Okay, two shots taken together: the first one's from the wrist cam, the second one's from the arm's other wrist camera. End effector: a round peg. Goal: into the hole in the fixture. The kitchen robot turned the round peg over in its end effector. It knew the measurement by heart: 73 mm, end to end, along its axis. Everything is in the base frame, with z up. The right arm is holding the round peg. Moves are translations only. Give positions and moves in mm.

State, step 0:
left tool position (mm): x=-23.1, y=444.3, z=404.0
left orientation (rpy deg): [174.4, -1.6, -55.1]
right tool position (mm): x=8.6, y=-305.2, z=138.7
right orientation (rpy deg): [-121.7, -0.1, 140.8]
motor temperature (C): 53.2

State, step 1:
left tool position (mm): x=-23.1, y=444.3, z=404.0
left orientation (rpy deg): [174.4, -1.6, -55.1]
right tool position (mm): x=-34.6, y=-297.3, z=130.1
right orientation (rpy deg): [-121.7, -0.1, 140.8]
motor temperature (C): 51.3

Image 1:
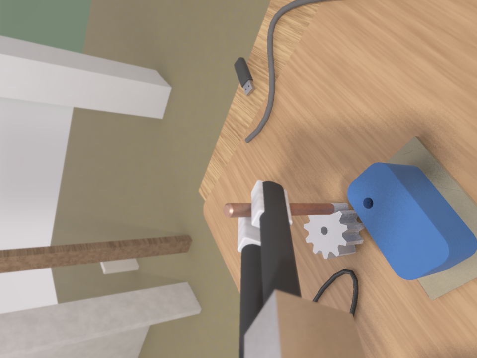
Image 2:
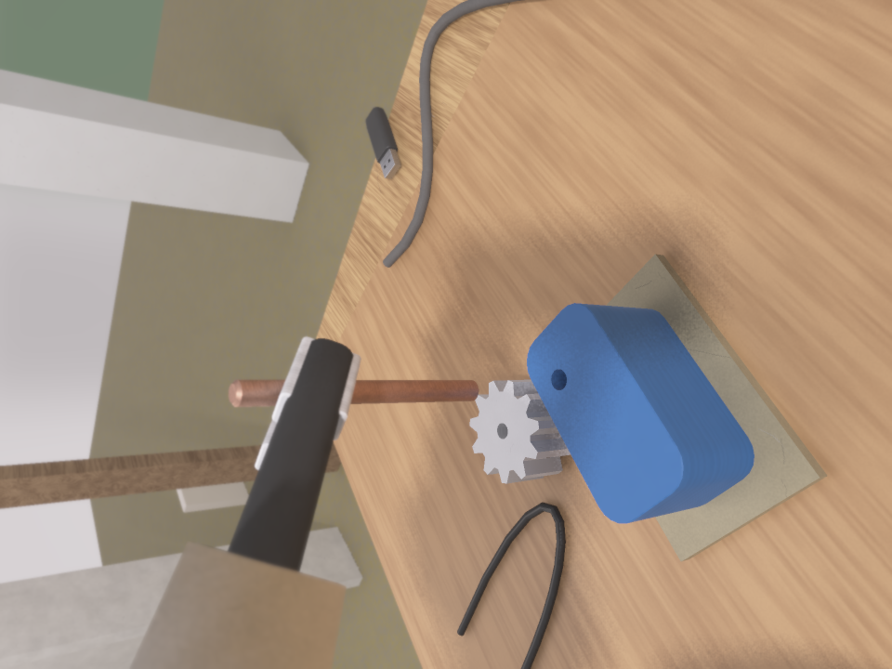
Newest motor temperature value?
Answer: 51.3 C
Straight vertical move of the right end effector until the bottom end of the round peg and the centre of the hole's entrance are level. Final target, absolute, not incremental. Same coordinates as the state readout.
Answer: x=-34.6, y=-297.3, z=92.8
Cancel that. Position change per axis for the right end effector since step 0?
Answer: x=-43.2, y=7.9, z=-8.6
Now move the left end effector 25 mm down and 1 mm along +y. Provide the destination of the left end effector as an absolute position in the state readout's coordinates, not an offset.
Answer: x=-23.1, y=445.3, z=379.0
